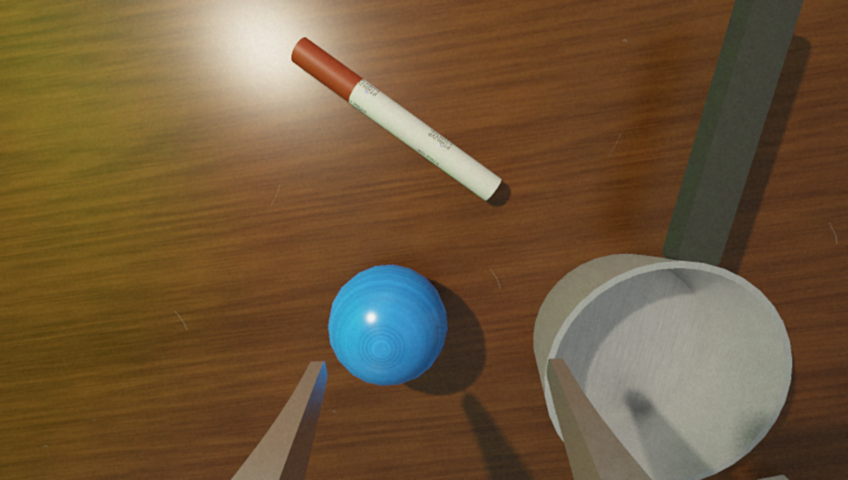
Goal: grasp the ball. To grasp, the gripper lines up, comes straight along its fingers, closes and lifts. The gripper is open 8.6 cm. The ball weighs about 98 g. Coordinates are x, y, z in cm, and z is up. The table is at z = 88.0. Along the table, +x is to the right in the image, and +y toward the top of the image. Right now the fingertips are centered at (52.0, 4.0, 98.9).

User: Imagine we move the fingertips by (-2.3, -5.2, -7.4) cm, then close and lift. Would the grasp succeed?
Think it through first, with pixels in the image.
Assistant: Open fingertips: (323, 387) and (467, 386)
Their height above the table: 3.5 cm
Way in: clear.
Between the pads: nothing. They close 0.2 cm to the side of it.
Answer: No.

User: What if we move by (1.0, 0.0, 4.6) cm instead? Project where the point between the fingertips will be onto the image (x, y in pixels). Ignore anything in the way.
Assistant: (475, 448)

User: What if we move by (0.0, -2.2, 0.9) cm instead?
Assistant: (435, 433)

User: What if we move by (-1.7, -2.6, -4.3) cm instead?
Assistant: (401, 372)

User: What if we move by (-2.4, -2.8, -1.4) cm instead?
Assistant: (381, 410)

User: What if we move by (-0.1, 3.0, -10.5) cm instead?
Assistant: (433, 242)

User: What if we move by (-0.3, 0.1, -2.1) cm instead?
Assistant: (429, 342)

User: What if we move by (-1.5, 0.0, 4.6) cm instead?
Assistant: (382, 446)
